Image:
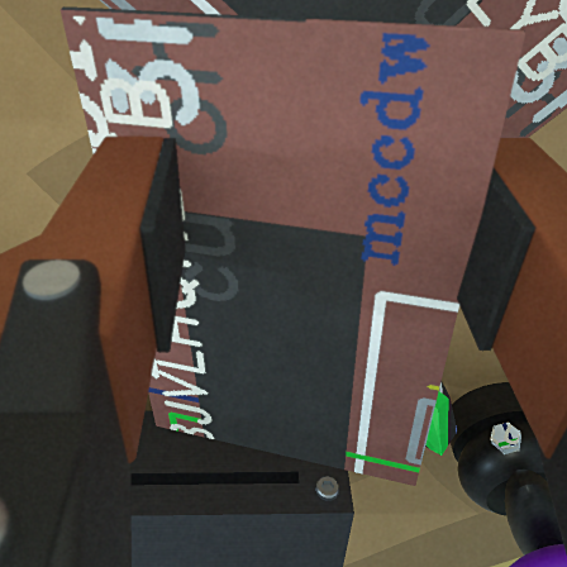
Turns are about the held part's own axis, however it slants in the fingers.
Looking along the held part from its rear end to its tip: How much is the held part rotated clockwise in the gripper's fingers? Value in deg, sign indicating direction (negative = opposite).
+16
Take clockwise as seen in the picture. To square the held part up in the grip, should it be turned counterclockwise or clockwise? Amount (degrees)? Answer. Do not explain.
Counterclockwise, 16°
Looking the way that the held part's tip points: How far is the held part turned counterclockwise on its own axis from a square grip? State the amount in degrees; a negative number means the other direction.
-16
